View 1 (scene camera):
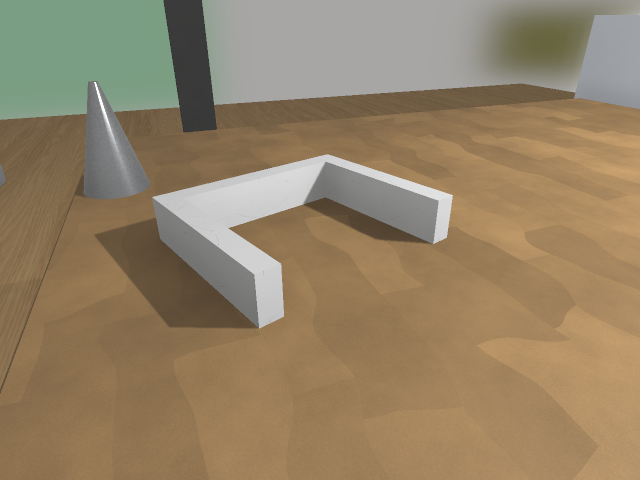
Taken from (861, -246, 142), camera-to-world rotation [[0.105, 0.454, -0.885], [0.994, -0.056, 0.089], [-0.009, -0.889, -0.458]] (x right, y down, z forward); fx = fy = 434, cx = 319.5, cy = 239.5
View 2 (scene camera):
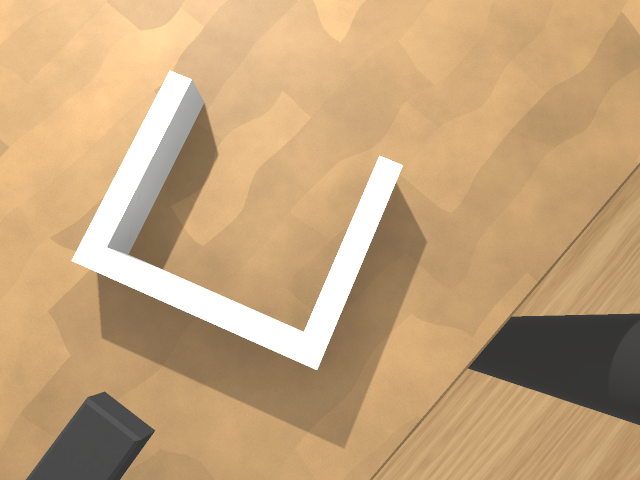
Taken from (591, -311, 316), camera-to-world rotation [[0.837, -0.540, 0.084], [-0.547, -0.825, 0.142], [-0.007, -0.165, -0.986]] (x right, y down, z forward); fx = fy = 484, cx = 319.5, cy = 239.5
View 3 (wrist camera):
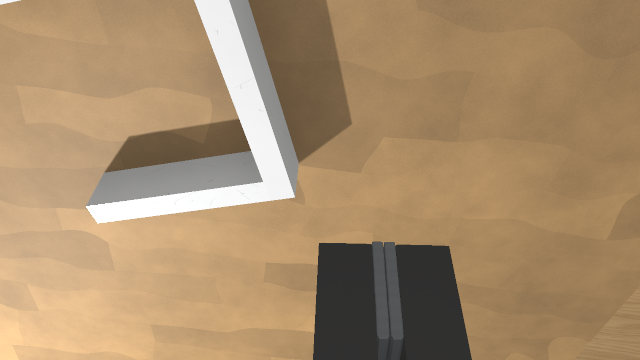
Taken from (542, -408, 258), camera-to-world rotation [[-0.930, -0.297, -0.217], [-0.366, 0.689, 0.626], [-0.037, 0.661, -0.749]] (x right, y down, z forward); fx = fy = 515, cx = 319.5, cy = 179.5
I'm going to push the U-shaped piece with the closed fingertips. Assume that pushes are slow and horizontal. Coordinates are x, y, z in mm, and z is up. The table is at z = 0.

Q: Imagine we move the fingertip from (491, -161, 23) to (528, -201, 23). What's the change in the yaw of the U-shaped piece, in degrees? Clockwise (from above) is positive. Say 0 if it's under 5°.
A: 0
